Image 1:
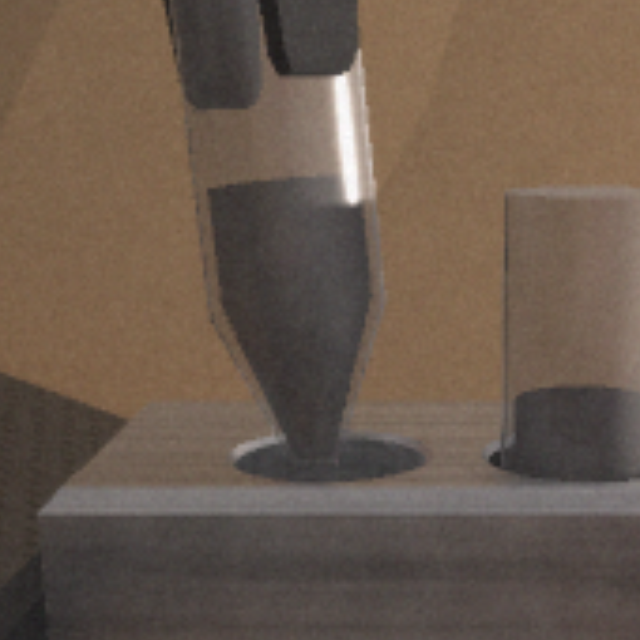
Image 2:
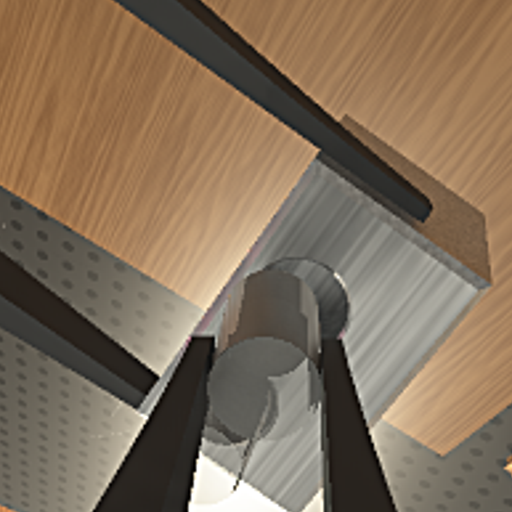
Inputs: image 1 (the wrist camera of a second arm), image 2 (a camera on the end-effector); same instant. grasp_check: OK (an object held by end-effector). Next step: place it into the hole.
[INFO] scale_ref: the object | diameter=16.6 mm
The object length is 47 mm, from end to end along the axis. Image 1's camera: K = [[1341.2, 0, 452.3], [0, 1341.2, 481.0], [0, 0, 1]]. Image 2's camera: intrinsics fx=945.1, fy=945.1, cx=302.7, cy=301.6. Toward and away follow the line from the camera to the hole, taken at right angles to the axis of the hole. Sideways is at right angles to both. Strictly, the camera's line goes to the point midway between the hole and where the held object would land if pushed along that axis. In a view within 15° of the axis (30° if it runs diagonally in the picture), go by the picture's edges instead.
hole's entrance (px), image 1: [330, 454]
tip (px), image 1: [315, 466]
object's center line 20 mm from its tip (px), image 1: [292, 255]
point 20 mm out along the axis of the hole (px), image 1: [325, 253]
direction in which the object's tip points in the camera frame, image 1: [0.09, 0.98, 0.16]
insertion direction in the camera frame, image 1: [0.00, 0.96, 0.27]
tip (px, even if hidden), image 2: [274, 286]
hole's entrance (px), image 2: [298, 308]
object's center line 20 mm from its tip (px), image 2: [270, 324]
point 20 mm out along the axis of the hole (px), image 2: [280, 348]
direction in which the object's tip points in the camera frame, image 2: [0.00, -0.33, 0.94]
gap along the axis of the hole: 0 mm
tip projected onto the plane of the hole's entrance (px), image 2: [274, 286]
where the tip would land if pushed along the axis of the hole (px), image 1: [315, 470]
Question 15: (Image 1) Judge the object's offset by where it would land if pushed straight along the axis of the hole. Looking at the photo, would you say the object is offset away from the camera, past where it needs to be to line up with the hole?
No
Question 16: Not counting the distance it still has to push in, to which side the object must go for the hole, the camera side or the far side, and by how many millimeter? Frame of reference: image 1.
To the far side, 6 mm.
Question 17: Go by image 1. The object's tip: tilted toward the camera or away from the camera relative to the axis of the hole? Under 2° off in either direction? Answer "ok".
toward
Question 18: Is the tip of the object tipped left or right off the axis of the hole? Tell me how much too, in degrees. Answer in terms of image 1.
5° right
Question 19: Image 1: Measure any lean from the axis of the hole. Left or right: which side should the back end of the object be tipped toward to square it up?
Right
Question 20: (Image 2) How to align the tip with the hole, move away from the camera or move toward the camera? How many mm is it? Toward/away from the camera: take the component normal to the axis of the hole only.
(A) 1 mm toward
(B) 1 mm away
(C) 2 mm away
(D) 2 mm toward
C
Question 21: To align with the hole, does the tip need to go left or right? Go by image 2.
right
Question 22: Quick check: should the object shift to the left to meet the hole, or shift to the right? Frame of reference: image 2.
It should shift to the right.
